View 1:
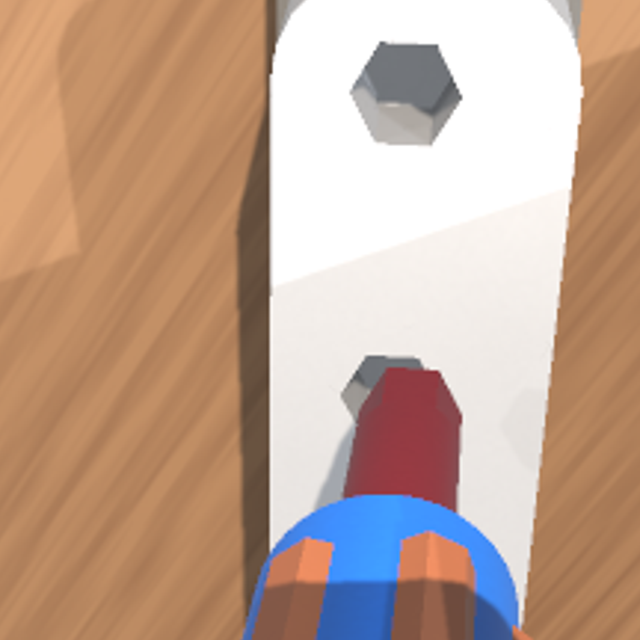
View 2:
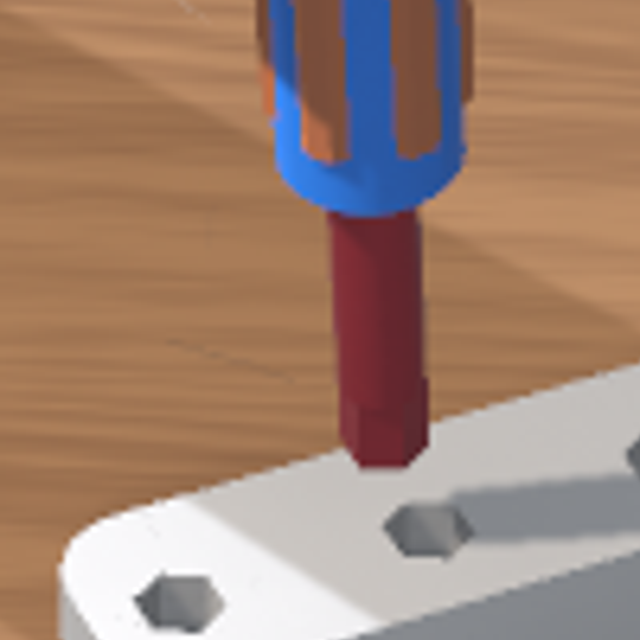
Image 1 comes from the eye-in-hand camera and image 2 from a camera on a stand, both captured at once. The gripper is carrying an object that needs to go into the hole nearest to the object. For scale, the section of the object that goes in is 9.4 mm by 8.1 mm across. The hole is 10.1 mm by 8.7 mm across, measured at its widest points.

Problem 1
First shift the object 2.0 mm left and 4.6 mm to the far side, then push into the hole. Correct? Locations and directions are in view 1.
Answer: Not yet. Tilt the object's tail end 5 degrees to the far side, pivoting on its tip. Then make that move, and push it straight in.
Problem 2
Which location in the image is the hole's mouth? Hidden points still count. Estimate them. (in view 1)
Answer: [390, 397]
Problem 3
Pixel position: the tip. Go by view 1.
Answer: [411, 409]
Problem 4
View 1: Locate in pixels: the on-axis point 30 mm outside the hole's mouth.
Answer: [381, 555]
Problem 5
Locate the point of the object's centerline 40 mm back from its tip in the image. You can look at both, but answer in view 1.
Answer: [386, 610]
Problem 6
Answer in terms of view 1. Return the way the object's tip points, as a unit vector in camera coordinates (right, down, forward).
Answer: [0.07, -0.53, 0.84]
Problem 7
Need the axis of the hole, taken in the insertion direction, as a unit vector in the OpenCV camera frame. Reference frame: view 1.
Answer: [0.04, -0.61, 0.79]
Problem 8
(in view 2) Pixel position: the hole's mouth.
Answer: [428, 529]
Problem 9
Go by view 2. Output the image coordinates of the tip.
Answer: [385, 446]
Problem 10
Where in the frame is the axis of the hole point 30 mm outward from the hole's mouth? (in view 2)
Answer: [440, 309]
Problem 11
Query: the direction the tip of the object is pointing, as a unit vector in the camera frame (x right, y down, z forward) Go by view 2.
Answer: [0.03, 0.61, 0.79]
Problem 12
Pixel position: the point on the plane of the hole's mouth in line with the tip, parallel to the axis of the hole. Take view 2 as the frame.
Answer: [382, 529]
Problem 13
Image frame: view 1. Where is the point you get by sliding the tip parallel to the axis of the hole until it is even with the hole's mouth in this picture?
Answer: [413, 355]
